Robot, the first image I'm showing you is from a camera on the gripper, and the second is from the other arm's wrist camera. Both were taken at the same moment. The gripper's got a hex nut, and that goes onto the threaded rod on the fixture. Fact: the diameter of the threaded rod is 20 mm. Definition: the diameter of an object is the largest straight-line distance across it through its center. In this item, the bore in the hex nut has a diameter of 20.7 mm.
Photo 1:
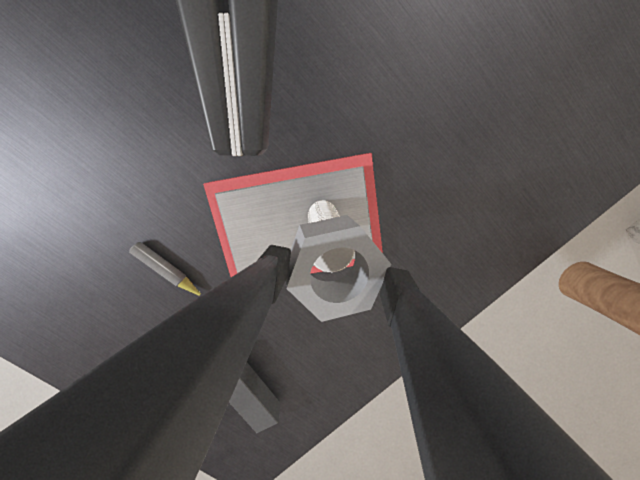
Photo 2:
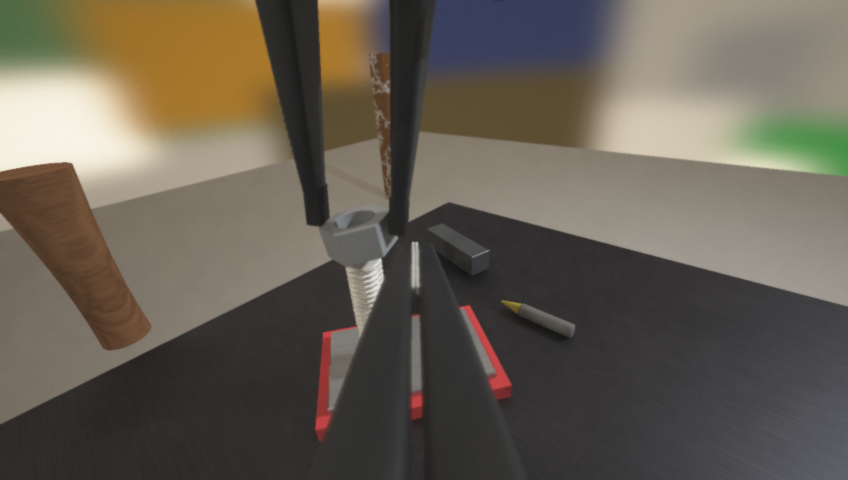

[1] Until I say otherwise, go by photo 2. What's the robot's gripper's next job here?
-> Swing the hex nut's back end 7° to the right and 2° toward the viewer, pivoting on its leading end. Shift the hex nut 1 mm to the left. Then push it straight on.
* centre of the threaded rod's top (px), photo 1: (332, 251)
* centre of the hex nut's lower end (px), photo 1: (329, 257)
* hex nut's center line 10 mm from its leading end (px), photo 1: (335, 267)
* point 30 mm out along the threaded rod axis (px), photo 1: (340, 283)
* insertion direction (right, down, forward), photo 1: [-0.04, -0.29, 0.95]
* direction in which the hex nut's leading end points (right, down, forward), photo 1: [-0.17, -0.31, 0.94]
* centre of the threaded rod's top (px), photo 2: (362, 259)
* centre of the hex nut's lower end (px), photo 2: (363, 248)
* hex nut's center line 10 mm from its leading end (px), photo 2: (358, 231)
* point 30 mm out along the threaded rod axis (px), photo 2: (354, 207)
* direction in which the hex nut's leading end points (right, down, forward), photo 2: [0.18, 0.88, 0.45]
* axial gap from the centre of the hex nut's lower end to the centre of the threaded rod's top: 7 mm
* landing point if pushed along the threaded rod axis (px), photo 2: (365, 259)
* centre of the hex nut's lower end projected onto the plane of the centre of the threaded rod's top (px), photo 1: (328, 252)
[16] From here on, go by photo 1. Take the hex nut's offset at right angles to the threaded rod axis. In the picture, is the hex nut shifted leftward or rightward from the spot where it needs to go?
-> It's shifted leftward.
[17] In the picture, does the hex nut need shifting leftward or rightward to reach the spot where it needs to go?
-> It needs shifting rightward.
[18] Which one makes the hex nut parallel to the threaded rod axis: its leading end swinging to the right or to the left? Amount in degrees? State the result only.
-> 7° right
